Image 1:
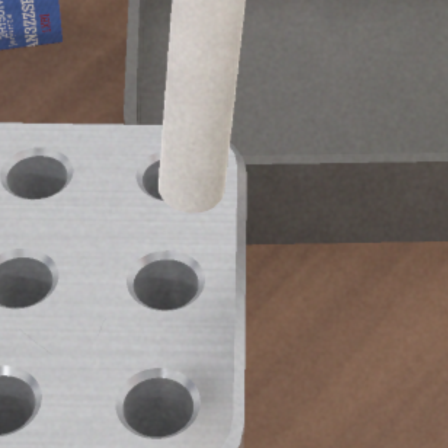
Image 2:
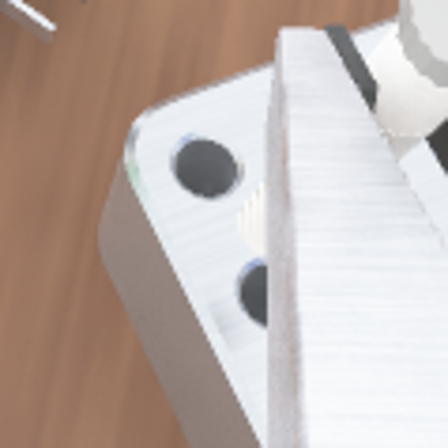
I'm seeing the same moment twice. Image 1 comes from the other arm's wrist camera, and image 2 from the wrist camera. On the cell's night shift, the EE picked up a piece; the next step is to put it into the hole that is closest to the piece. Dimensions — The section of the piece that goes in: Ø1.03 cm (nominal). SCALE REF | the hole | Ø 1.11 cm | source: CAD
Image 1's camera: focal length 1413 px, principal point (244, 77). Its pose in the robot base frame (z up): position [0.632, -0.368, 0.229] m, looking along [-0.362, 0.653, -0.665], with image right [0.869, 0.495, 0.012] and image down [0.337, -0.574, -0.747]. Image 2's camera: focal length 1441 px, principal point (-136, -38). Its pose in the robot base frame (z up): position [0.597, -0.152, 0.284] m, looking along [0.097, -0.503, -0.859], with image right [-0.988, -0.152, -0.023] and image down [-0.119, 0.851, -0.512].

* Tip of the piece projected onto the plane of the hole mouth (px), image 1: (193, 299)
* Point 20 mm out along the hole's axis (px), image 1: (162, 198)

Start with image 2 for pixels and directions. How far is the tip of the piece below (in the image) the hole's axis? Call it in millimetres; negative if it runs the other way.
-2

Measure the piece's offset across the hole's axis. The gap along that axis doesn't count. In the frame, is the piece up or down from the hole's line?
It's up from the line in the frame.
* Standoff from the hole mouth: 26 mm
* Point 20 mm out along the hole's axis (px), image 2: (302, 252)
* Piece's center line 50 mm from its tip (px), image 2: (355, 140)
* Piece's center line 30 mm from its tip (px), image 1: (206, 31)
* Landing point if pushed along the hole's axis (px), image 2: (238, 280)
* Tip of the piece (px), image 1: (191, 193)
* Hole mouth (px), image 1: (165, 280)
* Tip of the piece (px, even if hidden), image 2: (270, 226)

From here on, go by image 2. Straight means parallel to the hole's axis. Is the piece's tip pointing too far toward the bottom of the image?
No

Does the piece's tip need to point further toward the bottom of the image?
Yes
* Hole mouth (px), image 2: (274, 293)

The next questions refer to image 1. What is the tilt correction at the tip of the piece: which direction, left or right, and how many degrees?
Right, 5°

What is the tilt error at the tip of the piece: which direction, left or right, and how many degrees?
Left, 5°

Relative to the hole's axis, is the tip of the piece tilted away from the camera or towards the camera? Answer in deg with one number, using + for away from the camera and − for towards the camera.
-7

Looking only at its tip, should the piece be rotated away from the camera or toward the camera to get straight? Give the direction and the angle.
Away from the camera, 7°

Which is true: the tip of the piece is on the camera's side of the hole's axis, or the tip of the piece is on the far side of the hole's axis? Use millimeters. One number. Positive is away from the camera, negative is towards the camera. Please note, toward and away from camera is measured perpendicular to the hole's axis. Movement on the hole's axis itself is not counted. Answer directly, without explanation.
-4

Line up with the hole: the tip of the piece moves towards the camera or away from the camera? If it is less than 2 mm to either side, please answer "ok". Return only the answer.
Away
